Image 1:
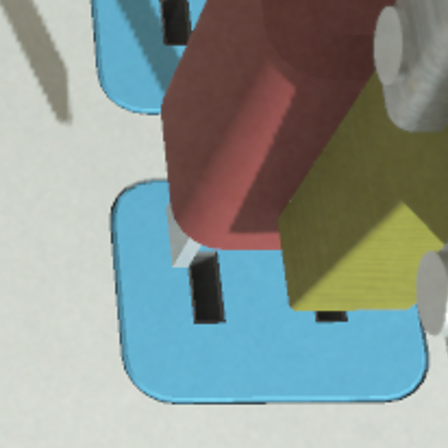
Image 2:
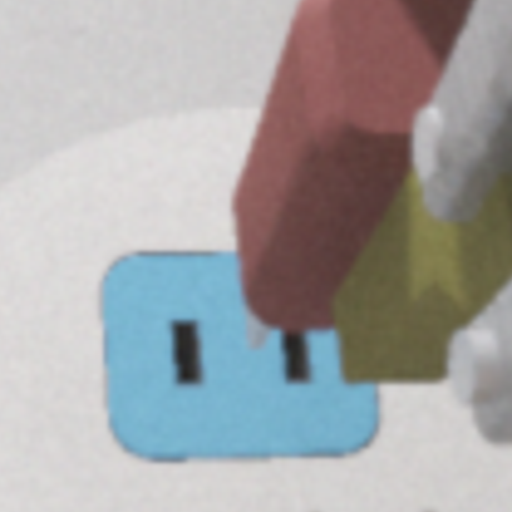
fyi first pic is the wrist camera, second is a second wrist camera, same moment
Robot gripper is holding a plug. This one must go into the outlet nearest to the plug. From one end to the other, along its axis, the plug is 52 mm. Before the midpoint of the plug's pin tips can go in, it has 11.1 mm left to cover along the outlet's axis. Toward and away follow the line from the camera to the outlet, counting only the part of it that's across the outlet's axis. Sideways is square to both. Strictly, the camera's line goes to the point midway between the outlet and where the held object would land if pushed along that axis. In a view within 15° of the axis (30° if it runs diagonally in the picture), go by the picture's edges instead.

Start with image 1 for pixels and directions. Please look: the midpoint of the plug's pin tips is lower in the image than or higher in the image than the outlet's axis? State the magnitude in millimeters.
1 mm higher
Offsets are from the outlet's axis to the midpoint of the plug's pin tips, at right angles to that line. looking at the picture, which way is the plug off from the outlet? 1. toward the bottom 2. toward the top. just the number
2
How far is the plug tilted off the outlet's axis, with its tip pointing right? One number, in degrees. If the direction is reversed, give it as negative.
-1
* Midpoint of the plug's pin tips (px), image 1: (240, 238)
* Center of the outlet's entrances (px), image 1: (266, 286)
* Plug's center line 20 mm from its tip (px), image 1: (298, 151)
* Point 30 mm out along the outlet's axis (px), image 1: (353, 165)
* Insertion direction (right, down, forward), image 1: [0.01, 0.40, 0.92]
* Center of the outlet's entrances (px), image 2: (242, 352)
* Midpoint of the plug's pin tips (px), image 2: (309, 321)
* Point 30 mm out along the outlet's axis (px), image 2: (300, 238)
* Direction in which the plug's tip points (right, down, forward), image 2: [0.03, 0.41, 0.91]
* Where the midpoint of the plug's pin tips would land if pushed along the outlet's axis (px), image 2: (287, 358)
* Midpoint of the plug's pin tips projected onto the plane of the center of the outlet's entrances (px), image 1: (215, 278)
